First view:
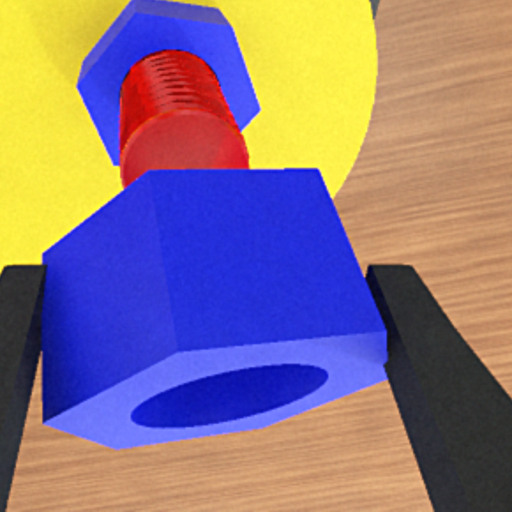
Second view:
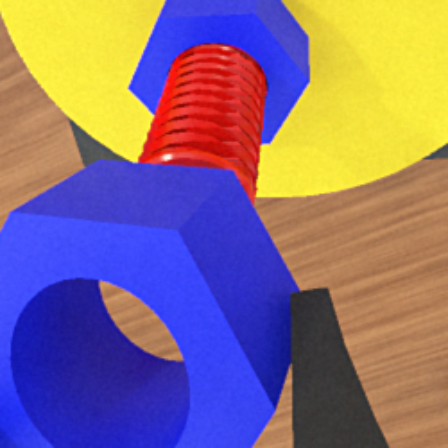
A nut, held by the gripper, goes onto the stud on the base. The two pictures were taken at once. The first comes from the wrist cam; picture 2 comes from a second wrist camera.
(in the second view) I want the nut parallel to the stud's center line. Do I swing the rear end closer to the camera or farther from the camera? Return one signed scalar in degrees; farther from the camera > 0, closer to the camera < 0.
22
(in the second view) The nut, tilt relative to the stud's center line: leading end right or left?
right
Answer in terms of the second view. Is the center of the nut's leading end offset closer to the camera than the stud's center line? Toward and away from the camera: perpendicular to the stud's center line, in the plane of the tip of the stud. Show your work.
The second view: leading end at (168,285), stud at (191,201)
The first view: leading end at (197,244), stud at (185,171)
Let g be the gap along the axis, d the offset away from the second view's camera, and s the offset to the right in the second view
s ≈ -0.9 mm
In the second view it looks 12.7 mm out along the axis: 0.76 g + 0.65 d = 12.7
In the first view it looks 10.6 mm out along the axis: 0.49 g - 0.69 d - 0.53 s = 10.6
Solving: g = 18.2 mm, d = -1.7 mm
So: yes
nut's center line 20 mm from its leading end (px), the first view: (229,395)
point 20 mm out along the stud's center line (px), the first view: (199,240)
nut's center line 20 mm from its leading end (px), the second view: (97,374)
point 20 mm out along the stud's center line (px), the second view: (169,303)
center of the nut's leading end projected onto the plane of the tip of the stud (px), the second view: (188,194)
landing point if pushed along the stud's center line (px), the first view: (185,181)
